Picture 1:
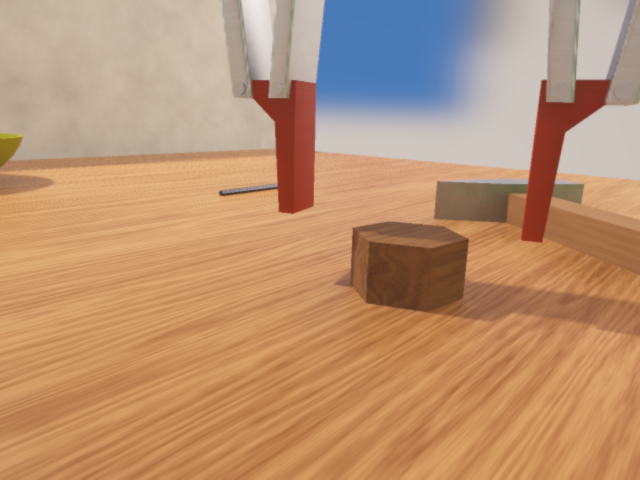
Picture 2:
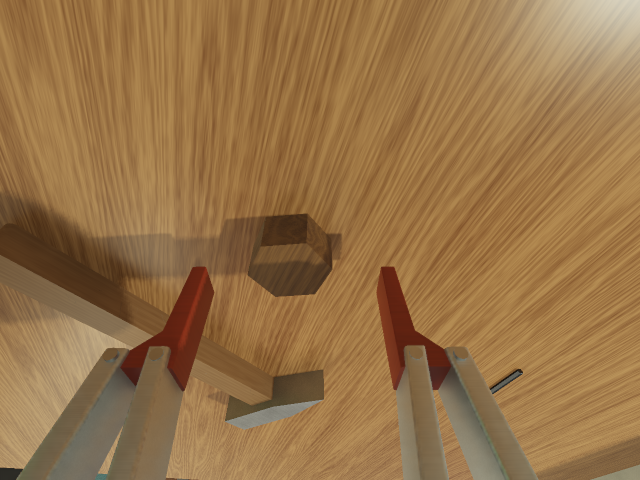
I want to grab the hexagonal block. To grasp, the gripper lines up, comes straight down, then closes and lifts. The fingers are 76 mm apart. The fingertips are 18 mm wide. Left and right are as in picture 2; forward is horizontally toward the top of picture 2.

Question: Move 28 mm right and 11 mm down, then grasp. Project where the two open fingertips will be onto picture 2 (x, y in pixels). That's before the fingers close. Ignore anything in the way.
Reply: (275, 261) and (434, 261)

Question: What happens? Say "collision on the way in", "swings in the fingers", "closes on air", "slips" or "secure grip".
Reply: collision on the way in
